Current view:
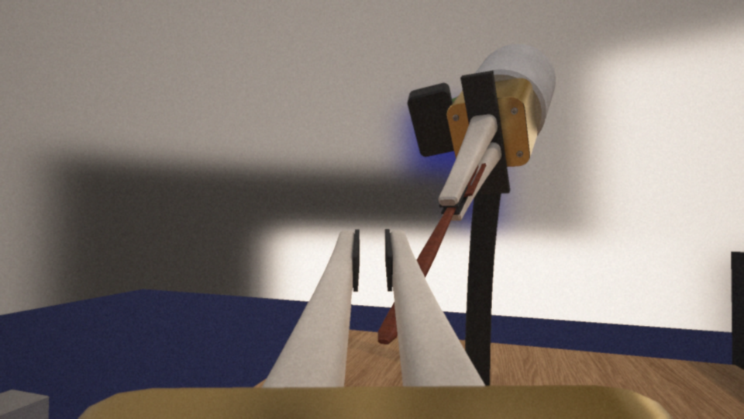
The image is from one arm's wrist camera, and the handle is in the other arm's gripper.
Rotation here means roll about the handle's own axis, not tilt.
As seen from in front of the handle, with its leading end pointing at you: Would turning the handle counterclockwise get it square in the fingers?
No
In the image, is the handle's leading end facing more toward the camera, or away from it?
Toward
